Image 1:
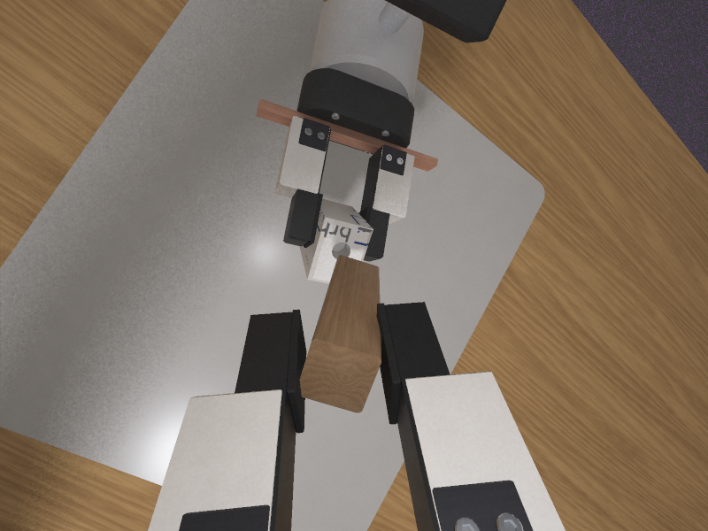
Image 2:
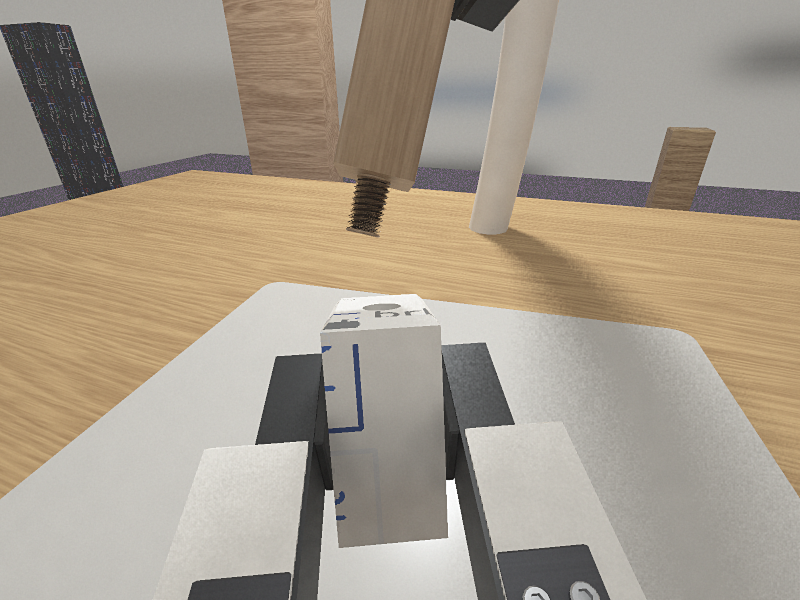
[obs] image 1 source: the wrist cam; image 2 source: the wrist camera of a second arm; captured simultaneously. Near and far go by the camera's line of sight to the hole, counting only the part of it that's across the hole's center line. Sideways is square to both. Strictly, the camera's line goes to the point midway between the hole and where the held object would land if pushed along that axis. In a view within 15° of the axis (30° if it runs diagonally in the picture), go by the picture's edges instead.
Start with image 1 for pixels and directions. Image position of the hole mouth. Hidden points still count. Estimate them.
x=341, y=251
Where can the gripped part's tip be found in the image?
x=354, y=269
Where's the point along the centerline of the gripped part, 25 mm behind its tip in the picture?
x=351, y=287
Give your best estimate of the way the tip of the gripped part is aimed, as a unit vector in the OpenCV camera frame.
[0.06, -0.33, 0.94]
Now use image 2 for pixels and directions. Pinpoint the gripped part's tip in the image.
x=362, y=234
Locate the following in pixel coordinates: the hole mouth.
x=381, y=306
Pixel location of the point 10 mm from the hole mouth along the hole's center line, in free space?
x=379, y=271
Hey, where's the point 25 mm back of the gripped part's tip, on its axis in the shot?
x=381, y=142
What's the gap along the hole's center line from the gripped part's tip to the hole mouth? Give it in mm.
20.5 mm
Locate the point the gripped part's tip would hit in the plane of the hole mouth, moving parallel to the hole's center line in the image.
x=367, y=306
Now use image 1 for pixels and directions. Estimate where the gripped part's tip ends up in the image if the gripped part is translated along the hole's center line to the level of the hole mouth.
x=347, y=255
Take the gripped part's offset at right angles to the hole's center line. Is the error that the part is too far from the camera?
Yes
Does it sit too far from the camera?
Yes.
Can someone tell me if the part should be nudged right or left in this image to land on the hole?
It should be nudged left.
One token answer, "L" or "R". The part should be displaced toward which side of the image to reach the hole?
L
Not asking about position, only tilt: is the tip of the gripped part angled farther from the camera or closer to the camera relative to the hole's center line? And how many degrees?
10° farther
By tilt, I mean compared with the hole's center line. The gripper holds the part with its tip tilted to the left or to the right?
The tip is tilted to the right.
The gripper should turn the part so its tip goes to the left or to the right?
So the tip goes to the left.
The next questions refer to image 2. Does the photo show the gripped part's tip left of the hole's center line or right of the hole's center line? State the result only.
left
